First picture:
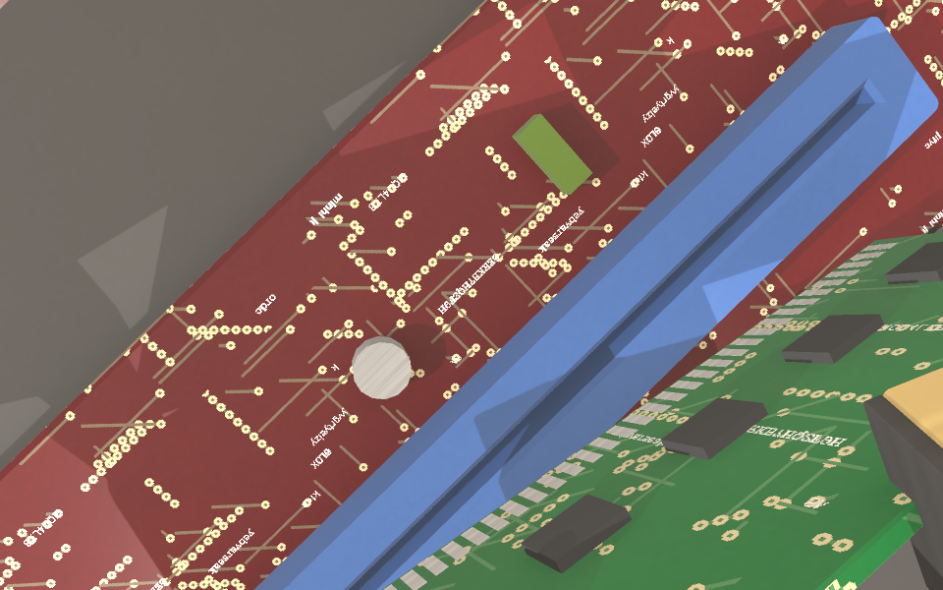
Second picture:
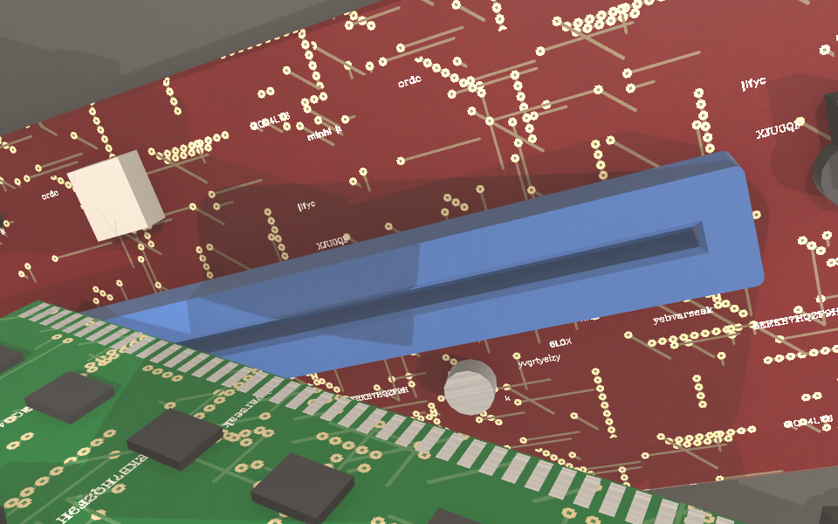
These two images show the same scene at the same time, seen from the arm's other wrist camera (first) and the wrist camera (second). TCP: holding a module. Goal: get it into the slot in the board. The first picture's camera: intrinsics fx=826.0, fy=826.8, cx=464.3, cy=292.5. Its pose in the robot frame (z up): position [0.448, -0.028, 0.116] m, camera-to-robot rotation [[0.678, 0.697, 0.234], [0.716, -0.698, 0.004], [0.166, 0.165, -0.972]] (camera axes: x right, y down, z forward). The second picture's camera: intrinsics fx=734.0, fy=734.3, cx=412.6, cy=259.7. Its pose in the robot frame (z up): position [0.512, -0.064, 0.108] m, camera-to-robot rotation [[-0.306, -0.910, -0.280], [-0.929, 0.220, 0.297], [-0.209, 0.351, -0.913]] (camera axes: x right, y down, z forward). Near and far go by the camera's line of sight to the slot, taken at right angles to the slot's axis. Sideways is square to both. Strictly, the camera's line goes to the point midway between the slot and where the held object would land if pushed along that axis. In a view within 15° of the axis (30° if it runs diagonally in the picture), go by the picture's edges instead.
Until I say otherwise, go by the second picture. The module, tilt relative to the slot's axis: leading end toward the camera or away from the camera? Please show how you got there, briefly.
If it were straight, the module would be seen about 36° from end-on
It's seen about 50° from end-on
Its tail end leans 50 - 36 = 14° away from the camera, so its leading end points toward the camera
So: Toward
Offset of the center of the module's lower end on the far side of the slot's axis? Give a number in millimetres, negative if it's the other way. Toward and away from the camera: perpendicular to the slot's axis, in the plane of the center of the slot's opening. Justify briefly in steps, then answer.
The second picture: leading end at [330, 397], slot at [314, 322]
The first picture: leading end at [562, 471], slot at [579, 381]
Let g be the gap along the axis, d the offset away from the second picture's camera, and s the offset to the right in the second picture
s ≈ 6.0 mm
In the second picture it looks 4.8 mm out along the axis: 0.54 g + 0.84 d - 0.05 s = 4.8
In the first picture it looks 4.1 mm out along the axis: 0.4 g - 0.53 d - 0.75 s = 4.1
Solving: g = 16.0 mm, d = -4.2 mm
So: -4.2
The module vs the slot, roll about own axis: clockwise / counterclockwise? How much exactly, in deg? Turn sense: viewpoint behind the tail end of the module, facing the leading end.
18° clockwise
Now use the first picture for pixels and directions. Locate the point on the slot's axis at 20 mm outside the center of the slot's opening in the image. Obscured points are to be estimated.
[651, 445]
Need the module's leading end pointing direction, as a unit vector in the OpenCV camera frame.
[-0.38, 0.04, 0.92]
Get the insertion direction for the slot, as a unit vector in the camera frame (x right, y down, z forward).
[-0.17, -0.17, 0.97]
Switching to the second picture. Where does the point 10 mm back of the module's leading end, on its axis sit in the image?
[265, 458]
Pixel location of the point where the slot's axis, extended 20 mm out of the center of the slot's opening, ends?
[244, 412]
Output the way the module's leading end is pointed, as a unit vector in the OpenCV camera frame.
[0.48, -0.39, 0.79]
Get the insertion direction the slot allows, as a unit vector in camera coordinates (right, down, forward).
[0.21, -0.35, 0.91]
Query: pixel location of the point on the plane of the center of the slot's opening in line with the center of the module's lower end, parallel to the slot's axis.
[373, 326]
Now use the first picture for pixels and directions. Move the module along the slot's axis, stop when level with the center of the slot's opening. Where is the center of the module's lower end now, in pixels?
[519, 414]
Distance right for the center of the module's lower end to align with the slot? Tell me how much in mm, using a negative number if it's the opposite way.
6.5
